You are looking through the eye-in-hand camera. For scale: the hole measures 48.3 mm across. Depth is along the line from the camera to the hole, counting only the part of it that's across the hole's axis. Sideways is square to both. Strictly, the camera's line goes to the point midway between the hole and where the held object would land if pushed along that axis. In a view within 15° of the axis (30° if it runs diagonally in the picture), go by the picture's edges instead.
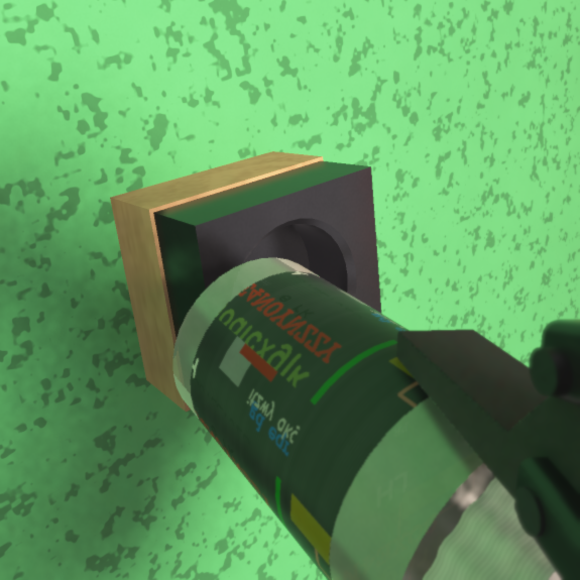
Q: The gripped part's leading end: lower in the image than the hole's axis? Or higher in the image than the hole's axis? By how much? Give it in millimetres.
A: 14.8 mm lower
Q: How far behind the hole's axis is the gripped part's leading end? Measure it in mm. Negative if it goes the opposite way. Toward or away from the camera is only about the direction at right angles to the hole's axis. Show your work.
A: Leading end at [249, 338], hole at [297, 301]
Gap along the axis ≈ 13.8 mm
Pushed straight in, it lands at [220, 322]
Its miss has a component of 61.8 px toward the viewer
Scale that way ≈ 2.52 px/mm
Offset = 61.8 / 2.52 = 24.5 mm
Answer: -24.5
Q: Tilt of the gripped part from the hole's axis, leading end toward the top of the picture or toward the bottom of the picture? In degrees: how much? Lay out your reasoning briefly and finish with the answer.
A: Leading end at [249, 338]
50 mm back along its center line: [386, 456]
If it were straight, that would be at [405, 420]
The difference has a component of 40.9 px toward the bottom of the picture
At about 5.25 px/mm, that's 40.9 / 5.25 = 7.8 mm
Its rear end leans asin(7.8 / 50) = 9° that way, so its leading end points toward the top of the picture
Answer: 9 deg up
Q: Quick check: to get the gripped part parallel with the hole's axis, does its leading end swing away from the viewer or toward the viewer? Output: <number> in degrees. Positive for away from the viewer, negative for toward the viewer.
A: 0
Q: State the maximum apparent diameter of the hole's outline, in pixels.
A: 157
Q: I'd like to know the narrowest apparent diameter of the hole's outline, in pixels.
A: 112
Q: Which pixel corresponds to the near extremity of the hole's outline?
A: [242, 274]
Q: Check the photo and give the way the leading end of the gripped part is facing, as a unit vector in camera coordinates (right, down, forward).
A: [-0.48, -0.29, 0.82]
